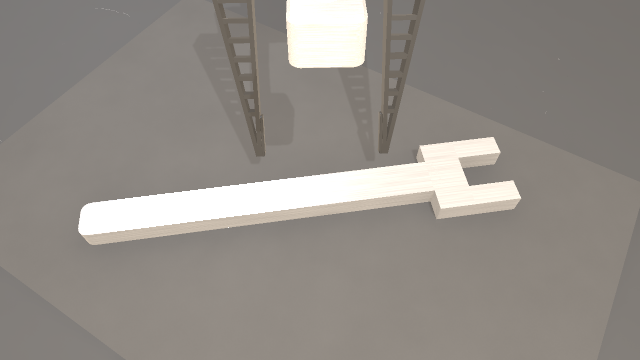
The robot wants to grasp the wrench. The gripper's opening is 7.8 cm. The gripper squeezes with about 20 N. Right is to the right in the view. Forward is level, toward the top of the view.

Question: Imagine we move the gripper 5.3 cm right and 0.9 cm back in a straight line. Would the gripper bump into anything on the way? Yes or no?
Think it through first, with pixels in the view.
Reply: Path of the gripper's tip: [322, 153] to [399, 163]
Height above the table: 2.4 cm to 2.4 cm
Nothing is in the way.
Answer: No
